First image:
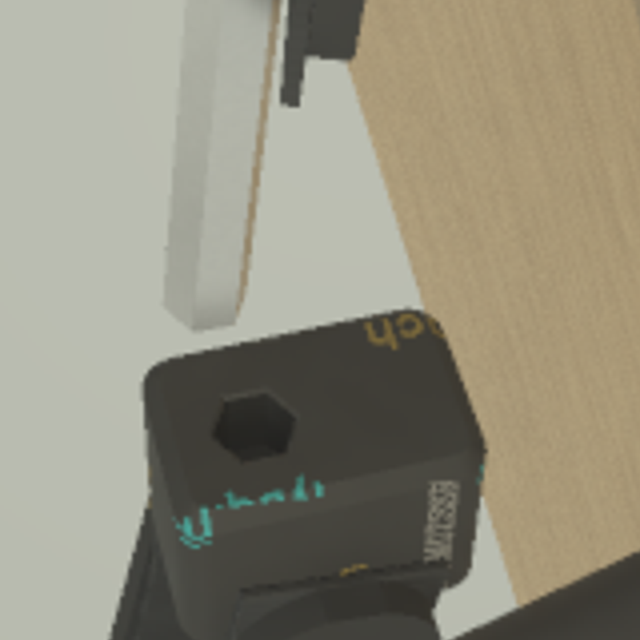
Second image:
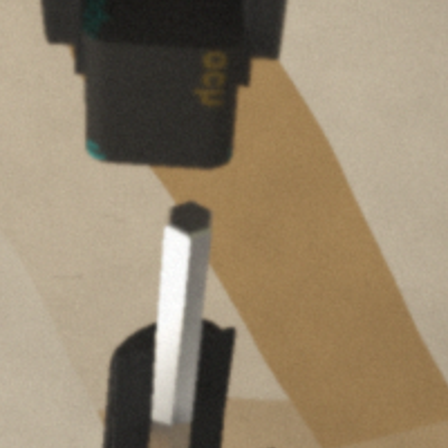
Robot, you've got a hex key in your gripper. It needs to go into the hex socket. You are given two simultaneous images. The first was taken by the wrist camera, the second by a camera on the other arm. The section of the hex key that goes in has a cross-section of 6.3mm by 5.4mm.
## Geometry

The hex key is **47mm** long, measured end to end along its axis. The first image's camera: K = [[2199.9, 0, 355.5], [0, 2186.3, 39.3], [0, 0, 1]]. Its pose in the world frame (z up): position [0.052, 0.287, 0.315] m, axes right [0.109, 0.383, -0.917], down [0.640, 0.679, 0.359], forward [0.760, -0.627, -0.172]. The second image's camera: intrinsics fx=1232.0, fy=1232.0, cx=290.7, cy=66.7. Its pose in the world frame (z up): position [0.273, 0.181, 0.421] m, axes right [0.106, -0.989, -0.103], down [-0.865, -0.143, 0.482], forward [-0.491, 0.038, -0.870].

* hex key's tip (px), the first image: [204, 302]
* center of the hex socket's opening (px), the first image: [254, 424]
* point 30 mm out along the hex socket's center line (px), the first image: [253, 170]
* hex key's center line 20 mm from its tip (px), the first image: [221, 124]
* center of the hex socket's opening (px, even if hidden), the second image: [158, 130]
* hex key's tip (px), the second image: [190, 217]
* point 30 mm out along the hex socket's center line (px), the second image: [153, 304]
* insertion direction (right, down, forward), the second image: [0.09, -0.78, -0.62]
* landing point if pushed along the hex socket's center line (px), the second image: [194, 148]
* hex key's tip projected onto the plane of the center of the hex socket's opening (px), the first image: [207, 387]
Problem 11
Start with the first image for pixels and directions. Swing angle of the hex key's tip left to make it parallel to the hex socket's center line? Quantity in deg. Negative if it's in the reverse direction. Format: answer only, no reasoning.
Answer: -4.4
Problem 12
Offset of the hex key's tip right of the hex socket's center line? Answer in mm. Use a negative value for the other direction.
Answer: -3.6
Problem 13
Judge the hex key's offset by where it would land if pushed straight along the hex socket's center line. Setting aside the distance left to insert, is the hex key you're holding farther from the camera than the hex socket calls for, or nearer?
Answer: Farther
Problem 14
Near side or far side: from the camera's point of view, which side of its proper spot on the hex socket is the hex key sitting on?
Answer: Far side
